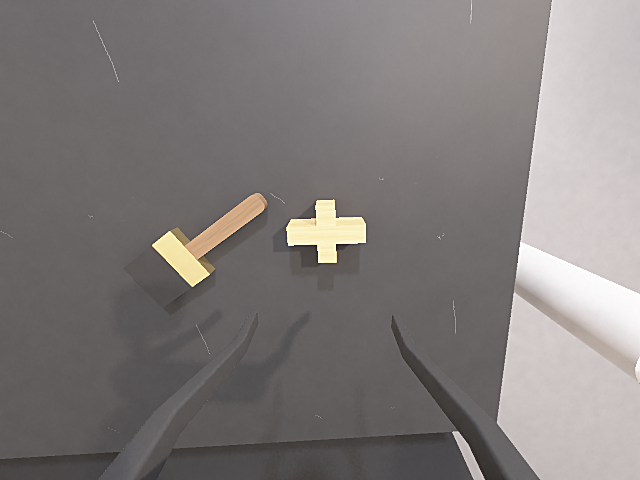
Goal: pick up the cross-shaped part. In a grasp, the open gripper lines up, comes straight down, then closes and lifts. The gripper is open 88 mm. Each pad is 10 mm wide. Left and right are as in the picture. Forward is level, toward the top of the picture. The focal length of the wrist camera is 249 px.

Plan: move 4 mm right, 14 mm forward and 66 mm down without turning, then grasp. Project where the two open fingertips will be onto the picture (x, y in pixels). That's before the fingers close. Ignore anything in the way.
[280, 259] and [379, 261]

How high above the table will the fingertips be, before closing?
36 mm

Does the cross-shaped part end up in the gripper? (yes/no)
no

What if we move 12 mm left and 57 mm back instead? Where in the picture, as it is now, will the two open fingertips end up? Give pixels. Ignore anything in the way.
[248, 383] and [368, 386]

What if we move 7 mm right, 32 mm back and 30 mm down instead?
[279, 329] and [387, 332]

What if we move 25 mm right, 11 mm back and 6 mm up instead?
[294, 338] and [431, 341]

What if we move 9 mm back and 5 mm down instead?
[260, 323] and [388, 327]

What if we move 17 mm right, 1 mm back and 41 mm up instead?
[270, 369] and [445, 375]

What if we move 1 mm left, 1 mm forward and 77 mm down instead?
[278, 268] and [370, 269]

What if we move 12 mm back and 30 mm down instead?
[269, 307] and [380, 309]

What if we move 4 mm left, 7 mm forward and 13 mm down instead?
[256, 297] and [382, 300]
